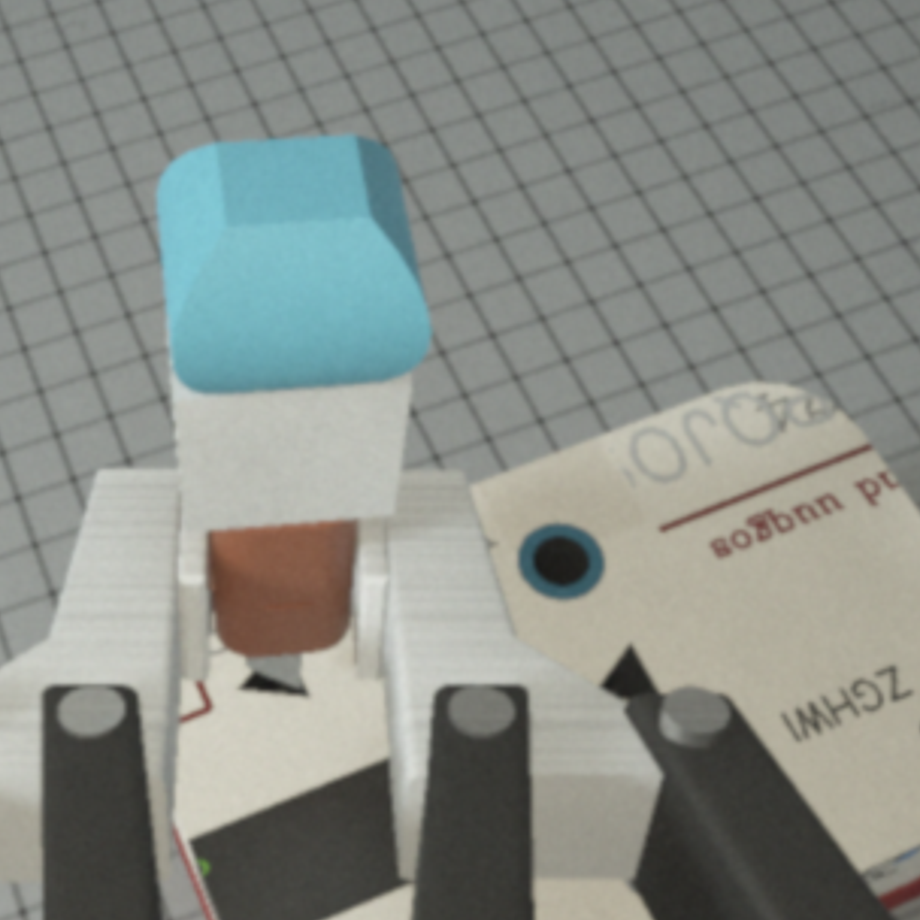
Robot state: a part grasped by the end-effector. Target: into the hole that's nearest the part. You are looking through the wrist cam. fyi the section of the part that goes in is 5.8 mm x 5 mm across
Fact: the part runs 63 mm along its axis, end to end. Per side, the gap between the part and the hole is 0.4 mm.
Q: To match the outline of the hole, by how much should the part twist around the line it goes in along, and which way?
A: Anticlockwise, 16°.
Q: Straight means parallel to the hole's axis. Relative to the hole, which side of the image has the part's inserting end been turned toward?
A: Left
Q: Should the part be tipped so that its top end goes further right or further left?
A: left
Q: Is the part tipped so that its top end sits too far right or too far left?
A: right
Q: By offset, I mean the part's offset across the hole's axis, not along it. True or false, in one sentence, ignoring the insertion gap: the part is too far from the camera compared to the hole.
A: False, it is not too far from the camera.
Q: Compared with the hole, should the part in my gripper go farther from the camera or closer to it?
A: It should go farther from the camera.
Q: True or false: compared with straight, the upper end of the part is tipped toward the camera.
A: False
